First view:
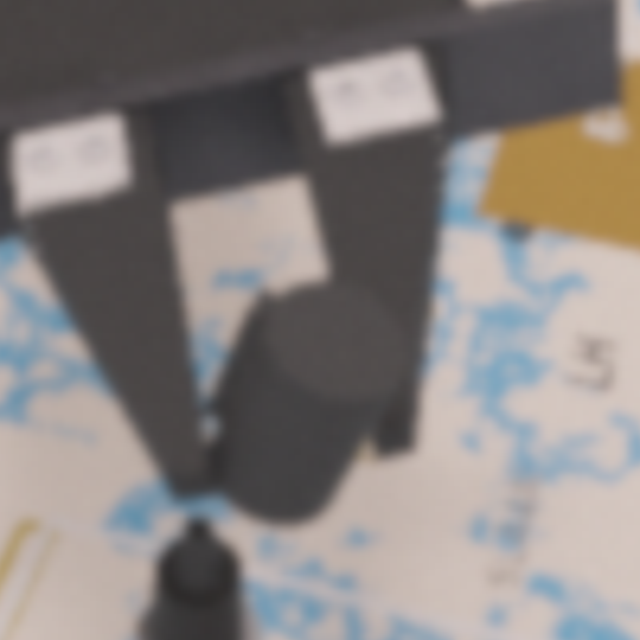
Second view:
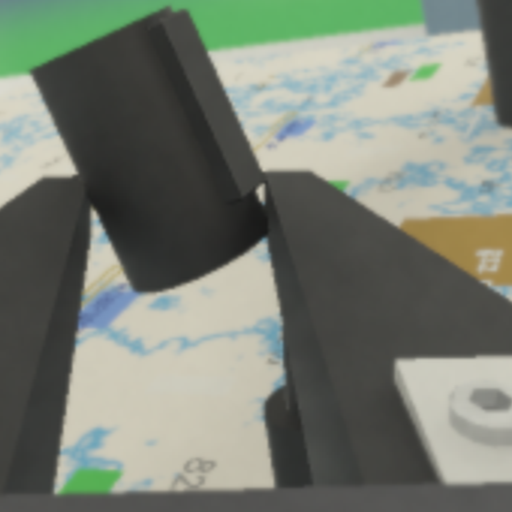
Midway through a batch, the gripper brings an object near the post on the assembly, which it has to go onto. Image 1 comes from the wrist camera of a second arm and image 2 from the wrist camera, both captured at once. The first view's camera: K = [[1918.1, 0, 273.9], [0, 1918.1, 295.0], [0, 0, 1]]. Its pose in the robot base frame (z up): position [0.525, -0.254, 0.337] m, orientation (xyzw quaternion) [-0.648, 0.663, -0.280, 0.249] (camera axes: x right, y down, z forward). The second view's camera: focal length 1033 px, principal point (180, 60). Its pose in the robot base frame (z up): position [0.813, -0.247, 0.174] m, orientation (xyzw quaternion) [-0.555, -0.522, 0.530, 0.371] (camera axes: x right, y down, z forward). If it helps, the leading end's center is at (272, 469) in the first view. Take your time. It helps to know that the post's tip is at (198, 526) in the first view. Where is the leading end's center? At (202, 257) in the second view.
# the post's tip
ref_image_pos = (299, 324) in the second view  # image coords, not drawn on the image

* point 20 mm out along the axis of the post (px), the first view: (199, 435)
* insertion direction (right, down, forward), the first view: [-0.03, 0.69, 0.72]
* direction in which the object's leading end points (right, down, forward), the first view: [-0.27, 0.62, 0.74]
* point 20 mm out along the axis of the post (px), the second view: (269, 174)
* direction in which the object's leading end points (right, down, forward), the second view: [0.42, 0.91, 0.05]
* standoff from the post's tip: 0.011 m
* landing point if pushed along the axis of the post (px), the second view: (219, 340)
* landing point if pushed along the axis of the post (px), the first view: (270, 519)
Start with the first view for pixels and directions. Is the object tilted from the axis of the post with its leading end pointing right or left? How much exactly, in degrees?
14° left
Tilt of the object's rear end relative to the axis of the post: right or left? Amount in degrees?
14° right
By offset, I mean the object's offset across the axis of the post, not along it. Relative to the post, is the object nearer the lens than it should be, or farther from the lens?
Farther
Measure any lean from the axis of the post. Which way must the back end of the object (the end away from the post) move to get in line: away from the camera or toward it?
Away from the camera
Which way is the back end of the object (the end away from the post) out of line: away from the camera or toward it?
Toward it
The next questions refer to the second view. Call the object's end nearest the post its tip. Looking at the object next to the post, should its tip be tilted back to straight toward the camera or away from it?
Its tip should be tilted back away from the camera.
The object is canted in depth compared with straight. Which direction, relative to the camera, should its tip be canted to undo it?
Away from the camera
